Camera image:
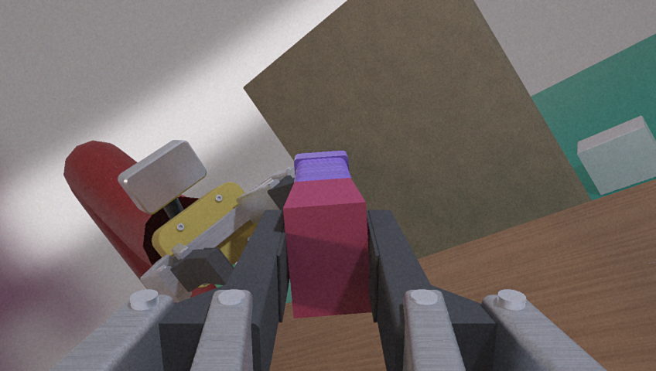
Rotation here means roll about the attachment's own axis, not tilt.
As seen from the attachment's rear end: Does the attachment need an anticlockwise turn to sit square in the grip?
no
